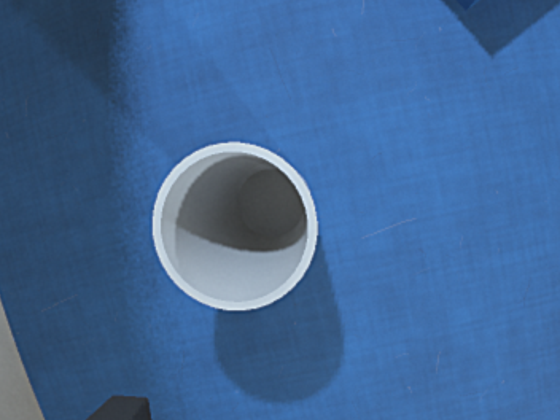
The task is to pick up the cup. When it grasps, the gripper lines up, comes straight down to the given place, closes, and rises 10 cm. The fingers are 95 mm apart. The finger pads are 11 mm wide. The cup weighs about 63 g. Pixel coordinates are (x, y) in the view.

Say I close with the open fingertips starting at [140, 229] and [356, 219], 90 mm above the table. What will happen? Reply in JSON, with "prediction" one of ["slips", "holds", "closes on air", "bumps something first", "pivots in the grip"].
{"prediction": "holds"}
